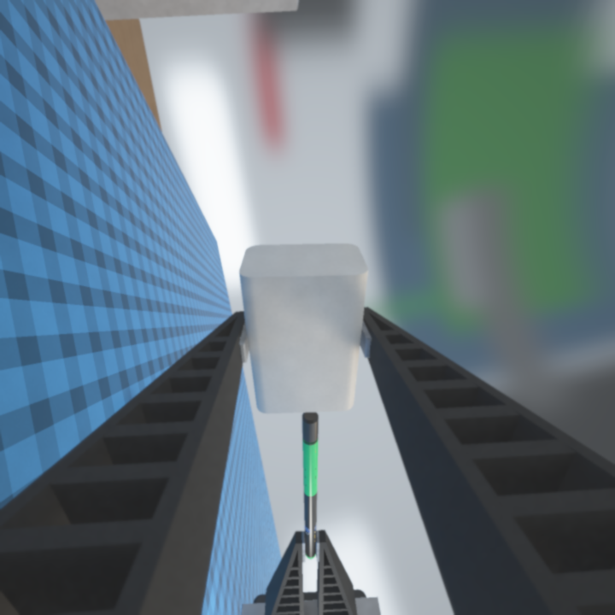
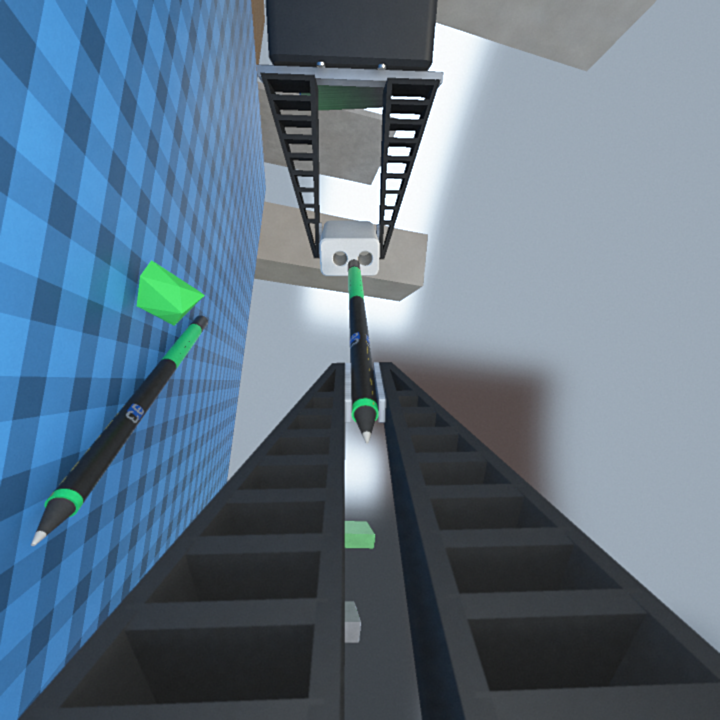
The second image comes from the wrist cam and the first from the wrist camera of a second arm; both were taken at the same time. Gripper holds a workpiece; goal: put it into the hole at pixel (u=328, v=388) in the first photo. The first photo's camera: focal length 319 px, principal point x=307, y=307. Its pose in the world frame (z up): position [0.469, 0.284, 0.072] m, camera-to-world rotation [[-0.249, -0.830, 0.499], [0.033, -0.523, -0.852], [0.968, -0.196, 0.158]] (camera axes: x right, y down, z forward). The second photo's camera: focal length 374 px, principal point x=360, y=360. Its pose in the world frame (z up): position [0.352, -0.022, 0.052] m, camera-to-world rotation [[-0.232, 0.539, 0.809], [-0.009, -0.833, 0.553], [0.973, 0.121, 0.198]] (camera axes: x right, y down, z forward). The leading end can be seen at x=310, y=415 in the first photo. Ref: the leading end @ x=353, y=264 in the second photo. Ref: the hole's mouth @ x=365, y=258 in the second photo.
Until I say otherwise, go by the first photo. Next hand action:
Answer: Shift the workpiece 7 mm right and 1 mm to the far side. Then slide it straight in.
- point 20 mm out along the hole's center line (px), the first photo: x=327, y=420
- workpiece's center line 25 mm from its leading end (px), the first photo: x=310, y=450
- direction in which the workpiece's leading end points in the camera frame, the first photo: [-0.01, -0.84, -0.54]
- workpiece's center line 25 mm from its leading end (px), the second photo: x=354, y=278
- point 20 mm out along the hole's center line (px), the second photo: x=366, y=268
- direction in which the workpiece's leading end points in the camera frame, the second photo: [-0.04, -0.51, 0.86]
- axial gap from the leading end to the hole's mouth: 15 mm
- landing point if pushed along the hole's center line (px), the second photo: x=353, y=257
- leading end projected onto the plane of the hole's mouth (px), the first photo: x=310, y=390
